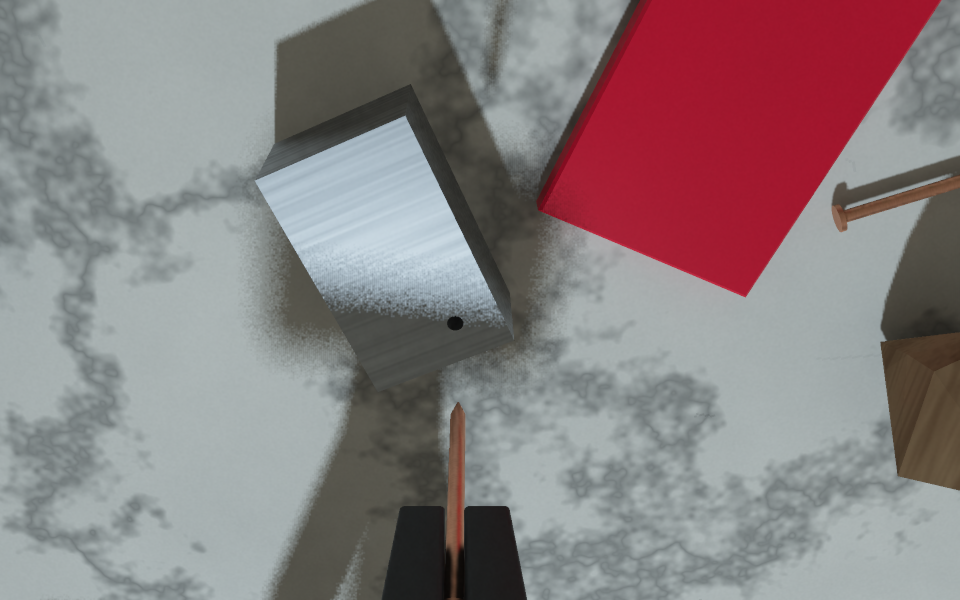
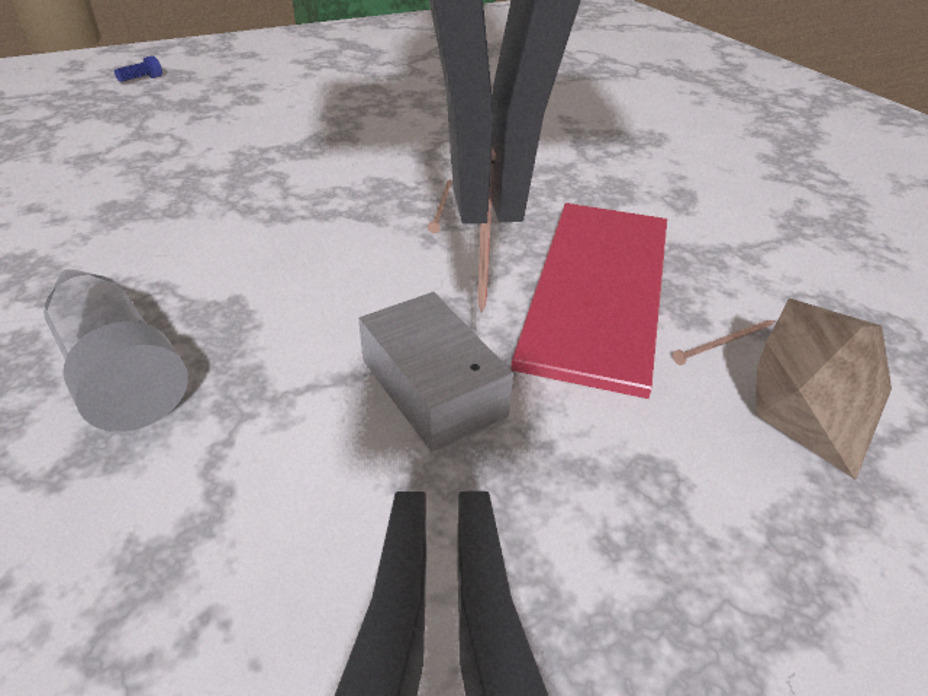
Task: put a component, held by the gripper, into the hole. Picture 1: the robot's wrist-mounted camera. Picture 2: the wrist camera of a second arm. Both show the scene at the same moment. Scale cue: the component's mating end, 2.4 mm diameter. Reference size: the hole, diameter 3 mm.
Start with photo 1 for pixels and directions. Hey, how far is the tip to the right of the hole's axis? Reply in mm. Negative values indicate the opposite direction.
0.6
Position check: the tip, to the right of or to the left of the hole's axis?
Right
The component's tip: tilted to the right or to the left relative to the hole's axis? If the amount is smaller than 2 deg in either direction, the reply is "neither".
neither
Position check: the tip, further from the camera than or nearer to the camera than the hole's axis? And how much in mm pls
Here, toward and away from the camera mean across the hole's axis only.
2.2 mm further
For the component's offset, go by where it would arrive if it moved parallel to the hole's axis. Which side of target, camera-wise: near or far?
Far.
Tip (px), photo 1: [458, 402]
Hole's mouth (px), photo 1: [455, 323]
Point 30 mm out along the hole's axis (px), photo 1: [453, 421]
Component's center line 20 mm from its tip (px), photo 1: [456, 482]
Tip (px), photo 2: [481, 313]
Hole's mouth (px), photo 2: [474, 367]
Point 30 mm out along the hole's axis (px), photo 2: [479, 283]
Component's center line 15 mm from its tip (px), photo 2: [483, 266]
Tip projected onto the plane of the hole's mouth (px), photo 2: [478, 372]
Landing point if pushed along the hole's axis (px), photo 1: [458, 334]
